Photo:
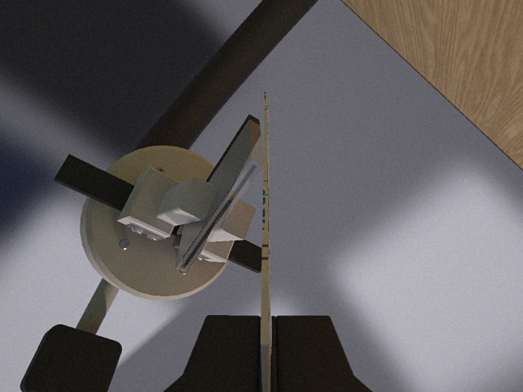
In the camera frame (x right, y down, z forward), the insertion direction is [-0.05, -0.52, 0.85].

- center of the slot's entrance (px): (215, 221)
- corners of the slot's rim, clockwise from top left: (252, 166), (255, 168), (185, 267), (181, 266)
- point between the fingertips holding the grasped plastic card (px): (268, 345)
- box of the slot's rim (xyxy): [181, 166, 255, 267]
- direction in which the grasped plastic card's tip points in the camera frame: [0.01, -0.53, 0.85]
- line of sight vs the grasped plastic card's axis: 29°
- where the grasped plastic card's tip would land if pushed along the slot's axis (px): (266, 167)
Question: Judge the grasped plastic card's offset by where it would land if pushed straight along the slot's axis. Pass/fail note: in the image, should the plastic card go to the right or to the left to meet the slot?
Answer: To the left
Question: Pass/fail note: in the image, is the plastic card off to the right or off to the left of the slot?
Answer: Off to the right
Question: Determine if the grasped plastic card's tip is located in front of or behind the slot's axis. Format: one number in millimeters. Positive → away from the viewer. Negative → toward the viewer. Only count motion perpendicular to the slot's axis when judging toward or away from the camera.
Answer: -22.7
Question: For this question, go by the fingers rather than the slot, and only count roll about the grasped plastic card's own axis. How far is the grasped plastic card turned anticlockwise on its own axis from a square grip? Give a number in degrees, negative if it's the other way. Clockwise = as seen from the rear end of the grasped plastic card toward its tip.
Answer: 1
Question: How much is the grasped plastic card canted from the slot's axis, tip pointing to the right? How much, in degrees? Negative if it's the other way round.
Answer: 3
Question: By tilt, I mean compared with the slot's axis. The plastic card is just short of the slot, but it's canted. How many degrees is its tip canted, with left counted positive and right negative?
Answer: -3°
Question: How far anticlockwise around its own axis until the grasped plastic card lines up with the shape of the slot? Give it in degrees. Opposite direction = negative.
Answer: -34
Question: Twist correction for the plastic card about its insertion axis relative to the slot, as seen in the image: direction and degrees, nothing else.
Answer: clockwise 34°
